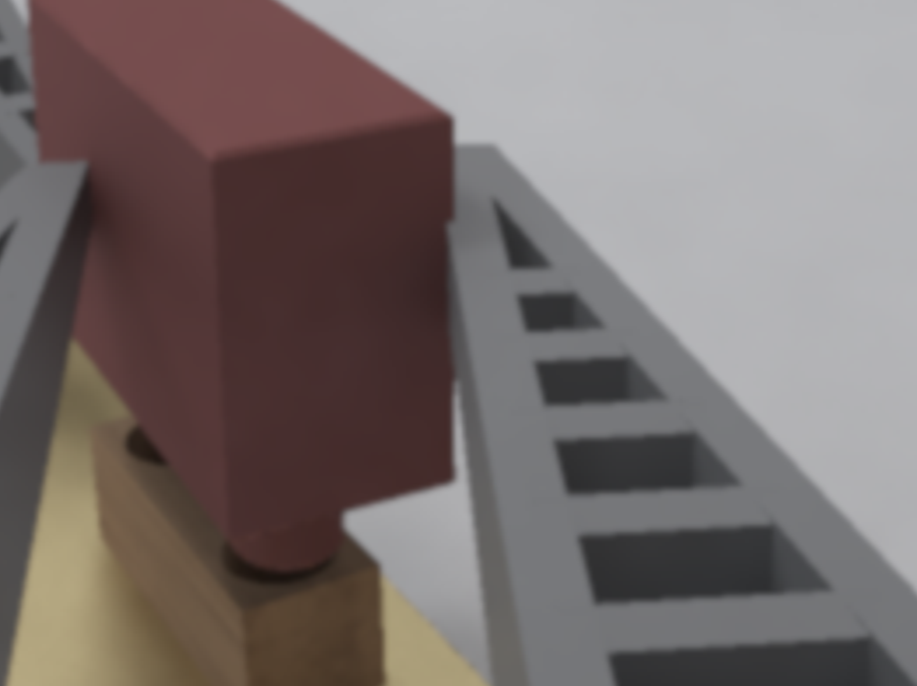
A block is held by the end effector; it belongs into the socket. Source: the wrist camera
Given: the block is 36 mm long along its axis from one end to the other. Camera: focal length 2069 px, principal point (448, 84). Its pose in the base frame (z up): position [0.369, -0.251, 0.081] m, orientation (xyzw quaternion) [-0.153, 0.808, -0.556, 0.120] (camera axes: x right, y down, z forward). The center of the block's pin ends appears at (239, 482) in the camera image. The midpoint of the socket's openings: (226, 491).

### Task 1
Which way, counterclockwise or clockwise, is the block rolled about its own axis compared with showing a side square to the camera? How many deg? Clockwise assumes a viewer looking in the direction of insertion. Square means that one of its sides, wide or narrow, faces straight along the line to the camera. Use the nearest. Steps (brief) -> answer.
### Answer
Across its leading end, its midline runs from (190, 495) to (287, 470)
Square to the camera, that would run from (186, 486) to (291, 479)
So it's rolled about 20° counterclockwise
=> counterclockwise, 20 deg
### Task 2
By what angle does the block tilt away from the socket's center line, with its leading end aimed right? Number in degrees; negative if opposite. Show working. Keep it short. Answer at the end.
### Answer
Leading end at (239, 482)
30 mm back along its center line: (223, 121)
If it were straight, that would be at (215, 125)
The difference has a component of 8.8 px right
At about 13.77 px/mm, that's 8.8 / 13.77 = 0.6 mm
Its rear end leans asin(0.6 / 30) = 1° that way, so its leading end points left
=> -1
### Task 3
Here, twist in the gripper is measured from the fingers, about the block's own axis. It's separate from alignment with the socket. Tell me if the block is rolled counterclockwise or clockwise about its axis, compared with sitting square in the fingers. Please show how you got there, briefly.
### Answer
Across its leading end, its midline runs from (190, 495) to (287, 470)
Square in the fingers, that would run from (186, 484) to (291, 481)
So it's rolled about 24° counterclockwise
=> counterclockwise
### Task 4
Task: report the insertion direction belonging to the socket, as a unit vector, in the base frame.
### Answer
[0.00, 0.00, -1.00]
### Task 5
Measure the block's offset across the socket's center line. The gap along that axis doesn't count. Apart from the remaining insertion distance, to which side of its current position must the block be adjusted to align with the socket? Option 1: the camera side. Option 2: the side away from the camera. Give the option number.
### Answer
2
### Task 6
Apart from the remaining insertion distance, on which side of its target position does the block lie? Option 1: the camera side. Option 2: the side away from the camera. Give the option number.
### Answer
1
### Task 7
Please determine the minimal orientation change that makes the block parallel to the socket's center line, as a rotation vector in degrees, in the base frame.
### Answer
[-2, 0, 0]
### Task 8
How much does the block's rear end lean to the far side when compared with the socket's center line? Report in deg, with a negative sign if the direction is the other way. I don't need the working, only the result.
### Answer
+1
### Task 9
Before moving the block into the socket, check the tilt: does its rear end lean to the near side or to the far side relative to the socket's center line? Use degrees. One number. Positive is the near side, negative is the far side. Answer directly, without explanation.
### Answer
-1
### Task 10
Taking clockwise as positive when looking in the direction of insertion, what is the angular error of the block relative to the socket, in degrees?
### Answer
3°
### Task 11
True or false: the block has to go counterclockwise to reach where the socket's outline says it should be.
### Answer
True.
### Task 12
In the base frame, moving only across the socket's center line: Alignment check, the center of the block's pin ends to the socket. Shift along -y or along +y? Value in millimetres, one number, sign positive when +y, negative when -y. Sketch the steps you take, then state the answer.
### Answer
Move right ≈ -1.1 mm, along [-0.87, -0.50, 0.00]
Move to the far side ≈ 2.7 mm, along [0.50, -0.87, 0.00]
y: -1.1 × -0.5 + 2.7 × -0.87 = -1.8 mm
=> -1.8
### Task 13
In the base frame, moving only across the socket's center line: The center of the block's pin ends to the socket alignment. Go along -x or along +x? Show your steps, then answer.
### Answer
Move right ≈ -1.1 mm, along [-0.87, -0.50, 0.00]
Move to the far side ≈ 2.7 mm, along [0.50, -0.87, 0.00]
x: -1.1 × -0.87 + 2.7 × 0.5 = 2.3 mm
=> +x
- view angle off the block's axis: 60 deg
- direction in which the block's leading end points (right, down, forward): [0.01, 0.94, 0.33]
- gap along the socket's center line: 2.3 mm
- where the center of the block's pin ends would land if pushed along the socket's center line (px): (241, 508)
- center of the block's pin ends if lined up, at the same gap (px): (224, 466)
